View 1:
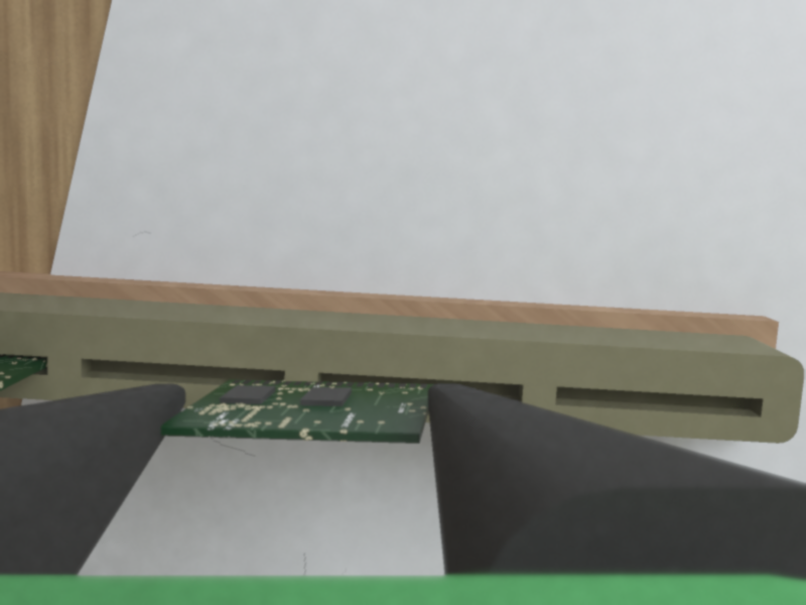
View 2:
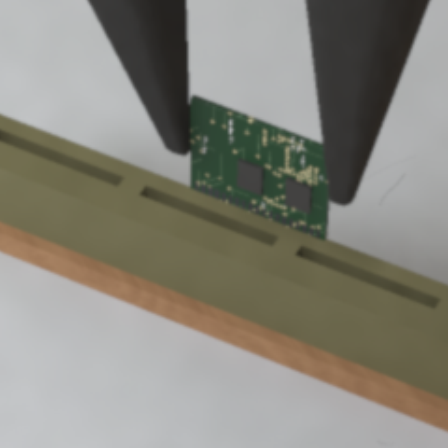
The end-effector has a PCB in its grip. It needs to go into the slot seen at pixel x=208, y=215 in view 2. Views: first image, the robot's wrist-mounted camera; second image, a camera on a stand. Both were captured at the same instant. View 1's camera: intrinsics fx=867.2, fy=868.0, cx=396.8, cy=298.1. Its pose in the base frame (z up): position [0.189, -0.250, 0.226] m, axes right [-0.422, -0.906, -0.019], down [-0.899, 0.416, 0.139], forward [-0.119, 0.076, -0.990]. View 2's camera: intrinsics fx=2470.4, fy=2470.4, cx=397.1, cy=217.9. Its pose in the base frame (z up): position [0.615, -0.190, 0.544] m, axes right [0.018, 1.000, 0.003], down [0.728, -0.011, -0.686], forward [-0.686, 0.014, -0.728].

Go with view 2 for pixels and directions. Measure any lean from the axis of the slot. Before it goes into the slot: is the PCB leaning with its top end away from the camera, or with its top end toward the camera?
toward
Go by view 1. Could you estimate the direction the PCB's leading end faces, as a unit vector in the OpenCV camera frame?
[0.10, -0.10, 0.99]
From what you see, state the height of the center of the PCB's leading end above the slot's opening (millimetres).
11.5
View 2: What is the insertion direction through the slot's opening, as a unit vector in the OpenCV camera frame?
[0.00, 0.69, 0.73]
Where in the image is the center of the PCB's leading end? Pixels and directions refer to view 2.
(258, 213)
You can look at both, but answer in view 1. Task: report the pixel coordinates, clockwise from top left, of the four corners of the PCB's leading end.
(230, 379), (433, 384), (433, 392), (230, 387)
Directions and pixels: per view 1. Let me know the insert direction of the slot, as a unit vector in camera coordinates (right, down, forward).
[0.02, -0.14, 0.99]
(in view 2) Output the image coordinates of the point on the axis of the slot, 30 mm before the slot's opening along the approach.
(202, 138)
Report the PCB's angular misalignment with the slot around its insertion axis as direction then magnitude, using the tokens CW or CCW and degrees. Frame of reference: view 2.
CCW 3.2
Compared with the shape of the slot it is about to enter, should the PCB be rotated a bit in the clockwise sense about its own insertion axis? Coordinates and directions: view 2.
Yes
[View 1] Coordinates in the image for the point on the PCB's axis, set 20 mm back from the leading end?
(309, 409)
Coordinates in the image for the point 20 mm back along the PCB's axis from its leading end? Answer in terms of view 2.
(260, 164)
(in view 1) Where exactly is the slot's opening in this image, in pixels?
(420, 387)
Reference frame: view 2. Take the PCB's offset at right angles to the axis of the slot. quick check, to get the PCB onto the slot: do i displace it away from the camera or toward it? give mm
away from the camera, 11.3 mm
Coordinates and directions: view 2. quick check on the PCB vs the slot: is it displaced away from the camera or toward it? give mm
toward the camera, 11.3 mm
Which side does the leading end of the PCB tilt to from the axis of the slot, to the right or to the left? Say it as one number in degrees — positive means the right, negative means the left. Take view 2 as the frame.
-3.1
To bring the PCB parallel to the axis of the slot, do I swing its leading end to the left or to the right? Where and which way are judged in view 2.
Right
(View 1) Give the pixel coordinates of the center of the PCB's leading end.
(330, 385)
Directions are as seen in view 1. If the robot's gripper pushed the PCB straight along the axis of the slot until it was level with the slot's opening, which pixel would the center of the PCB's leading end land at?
(336, 372)
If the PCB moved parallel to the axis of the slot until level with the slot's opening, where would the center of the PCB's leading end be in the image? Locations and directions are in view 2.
(260, 242)
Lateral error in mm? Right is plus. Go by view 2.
13.5 mm
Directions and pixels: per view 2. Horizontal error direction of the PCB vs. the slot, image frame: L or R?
R
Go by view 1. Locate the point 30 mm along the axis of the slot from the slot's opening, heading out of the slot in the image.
(421, 430)
